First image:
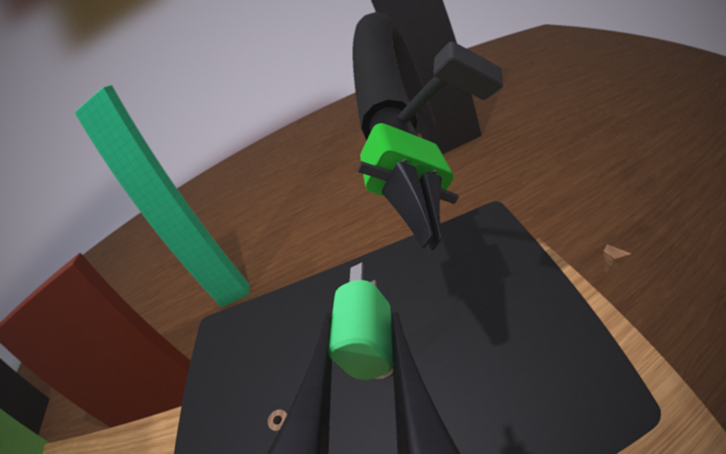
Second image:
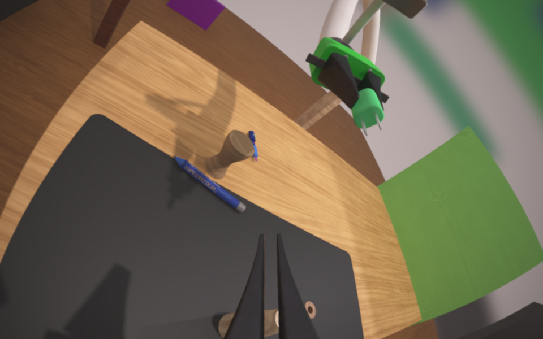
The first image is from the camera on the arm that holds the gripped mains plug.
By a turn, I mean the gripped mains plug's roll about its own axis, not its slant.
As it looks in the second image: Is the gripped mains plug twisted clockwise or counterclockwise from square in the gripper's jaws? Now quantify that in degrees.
31 degrees clockwise
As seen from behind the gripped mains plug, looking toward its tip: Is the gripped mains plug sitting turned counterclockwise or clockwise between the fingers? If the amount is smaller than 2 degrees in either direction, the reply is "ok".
Counterclockwise
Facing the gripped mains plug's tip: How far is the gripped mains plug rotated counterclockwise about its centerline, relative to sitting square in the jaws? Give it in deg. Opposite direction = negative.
-31
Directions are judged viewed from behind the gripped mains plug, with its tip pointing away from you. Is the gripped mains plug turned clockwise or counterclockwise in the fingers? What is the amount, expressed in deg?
31 degrees counterclockwise
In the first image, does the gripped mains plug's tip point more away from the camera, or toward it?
Away
